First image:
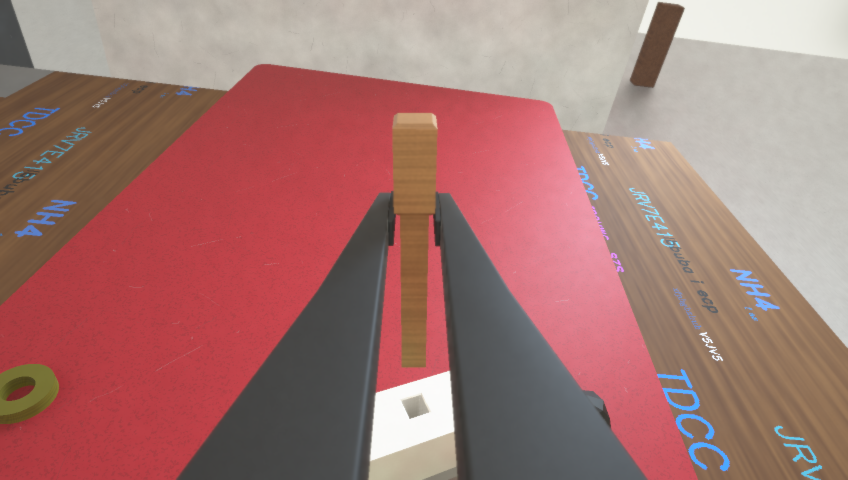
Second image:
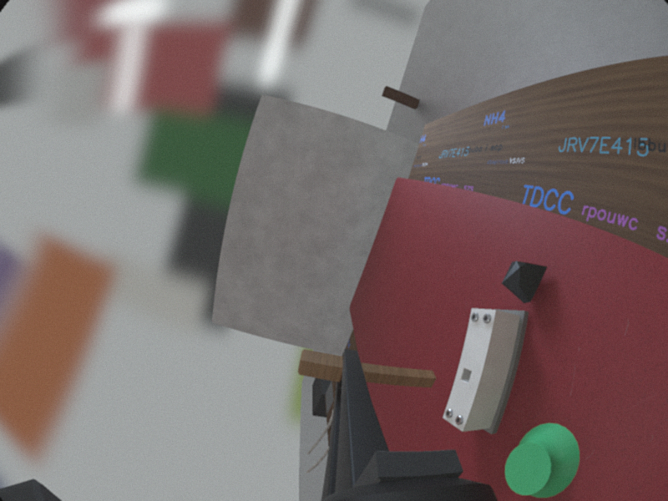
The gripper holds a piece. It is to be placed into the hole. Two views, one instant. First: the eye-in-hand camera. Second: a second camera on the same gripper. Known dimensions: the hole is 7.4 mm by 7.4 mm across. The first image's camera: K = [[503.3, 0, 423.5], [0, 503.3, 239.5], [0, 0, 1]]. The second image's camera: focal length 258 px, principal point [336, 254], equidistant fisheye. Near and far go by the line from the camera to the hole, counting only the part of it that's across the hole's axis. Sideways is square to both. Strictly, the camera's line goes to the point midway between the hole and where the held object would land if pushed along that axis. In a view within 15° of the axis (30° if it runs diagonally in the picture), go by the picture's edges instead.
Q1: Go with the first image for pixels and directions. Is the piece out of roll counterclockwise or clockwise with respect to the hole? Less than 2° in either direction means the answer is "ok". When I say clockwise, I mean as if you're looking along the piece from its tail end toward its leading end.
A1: Clockwise
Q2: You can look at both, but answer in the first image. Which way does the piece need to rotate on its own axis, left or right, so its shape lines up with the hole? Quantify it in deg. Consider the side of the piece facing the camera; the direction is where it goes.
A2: Right, 24°
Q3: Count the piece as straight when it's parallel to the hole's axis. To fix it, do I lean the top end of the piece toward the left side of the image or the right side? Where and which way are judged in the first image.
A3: Right side
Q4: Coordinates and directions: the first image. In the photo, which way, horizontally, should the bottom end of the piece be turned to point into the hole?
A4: Left
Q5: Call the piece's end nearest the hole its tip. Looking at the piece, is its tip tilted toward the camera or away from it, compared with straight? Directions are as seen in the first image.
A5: toward
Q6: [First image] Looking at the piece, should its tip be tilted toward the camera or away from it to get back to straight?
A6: away
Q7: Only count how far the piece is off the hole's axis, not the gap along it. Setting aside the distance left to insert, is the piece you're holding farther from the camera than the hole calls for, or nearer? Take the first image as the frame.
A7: Nearer
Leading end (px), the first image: [413, 359]
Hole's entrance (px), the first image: [415, 405]
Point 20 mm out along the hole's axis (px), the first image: [422, 367]
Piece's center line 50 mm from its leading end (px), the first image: [414, 211]
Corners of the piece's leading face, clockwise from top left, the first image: [402, 351], [425, 351], [425, 367], [401, 367]
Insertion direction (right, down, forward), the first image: [-0.11, 0.80, 0.59]
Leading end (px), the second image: [432, 379]
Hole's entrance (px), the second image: [465, 375]
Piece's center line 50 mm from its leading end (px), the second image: [345, 369]
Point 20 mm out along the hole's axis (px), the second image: [440, 373]
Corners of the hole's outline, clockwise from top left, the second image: [463, 368], [471, 371], [468, 382], [460, 379]
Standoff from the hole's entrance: 25 mm
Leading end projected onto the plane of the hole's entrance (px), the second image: [464, 380]
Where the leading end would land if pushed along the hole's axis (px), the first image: [406, 409]
